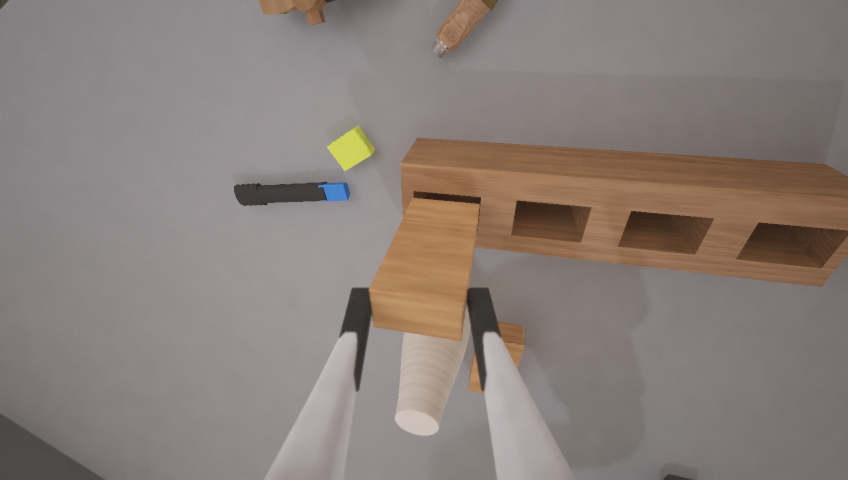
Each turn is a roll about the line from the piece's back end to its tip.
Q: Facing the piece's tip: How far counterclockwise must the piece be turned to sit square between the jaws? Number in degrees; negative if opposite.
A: 0
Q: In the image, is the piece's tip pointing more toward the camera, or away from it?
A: away
